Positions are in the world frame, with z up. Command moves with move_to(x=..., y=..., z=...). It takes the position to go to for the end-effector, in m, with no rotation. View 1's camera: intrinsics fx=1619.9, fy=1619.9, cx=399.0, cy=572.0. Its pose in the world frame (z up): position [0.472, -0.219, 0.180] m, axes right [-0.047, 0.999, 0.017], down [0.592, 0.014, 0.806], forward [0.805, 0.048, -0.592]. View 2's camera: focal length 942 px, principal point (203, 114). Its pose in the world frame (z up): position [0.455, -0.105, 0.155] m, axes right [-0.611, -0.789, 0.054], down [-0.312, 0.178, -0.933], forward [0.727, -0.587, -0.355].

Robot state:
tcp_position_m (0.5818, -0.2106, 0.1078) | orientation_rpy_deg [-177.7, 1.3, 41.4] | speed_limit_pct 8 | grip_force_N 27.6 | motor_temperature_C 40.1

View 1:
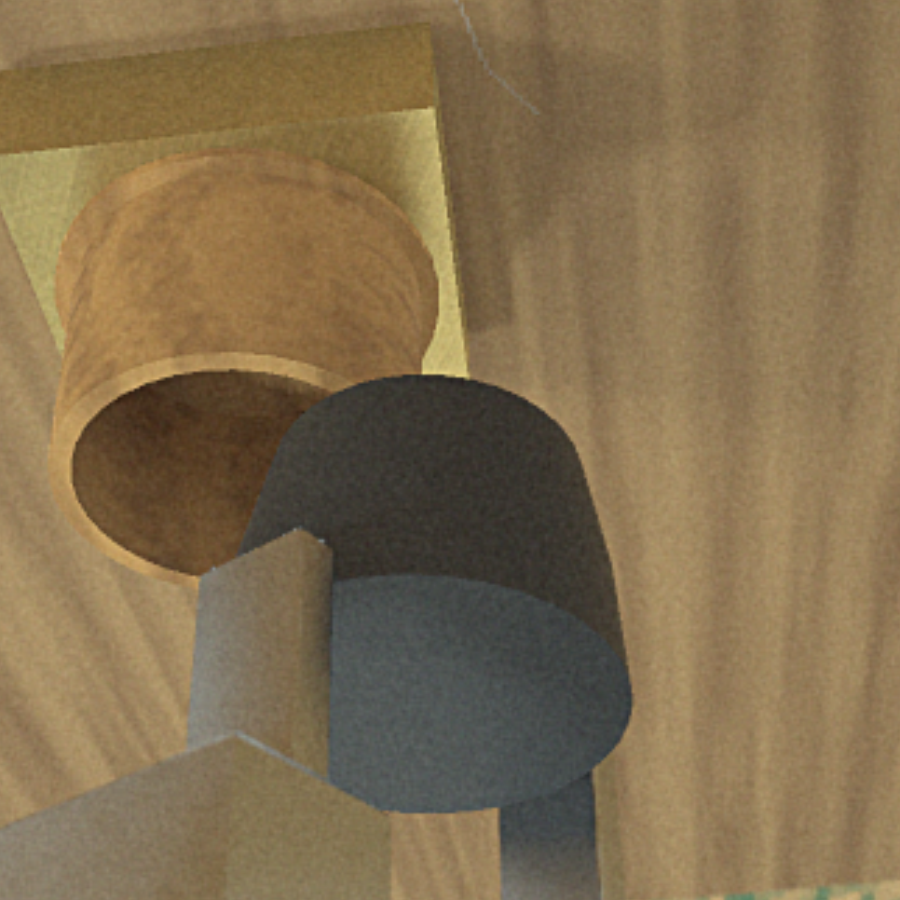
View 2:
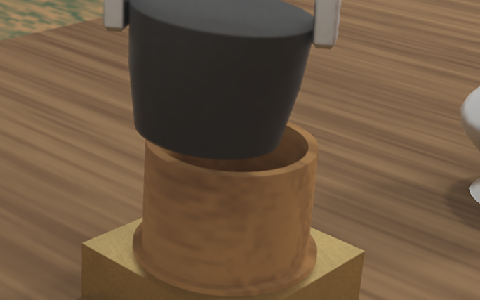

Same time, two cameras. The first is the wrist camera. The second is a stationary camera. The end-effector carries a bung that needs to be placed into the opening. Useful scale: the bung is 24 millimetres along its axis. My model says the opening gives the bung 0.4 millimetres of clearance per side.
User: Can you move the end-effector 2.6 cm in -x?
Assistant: move_to(x=0.5558, y=-0.2106, z=0.1078)
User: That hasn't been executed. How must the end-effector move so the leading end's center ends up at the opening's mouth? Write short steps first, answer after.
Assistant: Now at (0.5818, -0.2106, 0.1078)
Move by (0.0131, -0.0176, -0.0105)
x: 0.5818 + 0.0131 = 0.5949
y: -0.2106 - 0.0176 = -0.2282
z: 0.1078 - 0.0105 = 0.0973
So: move_to(x=0.5949, y=-0.2282, z=0.0973)
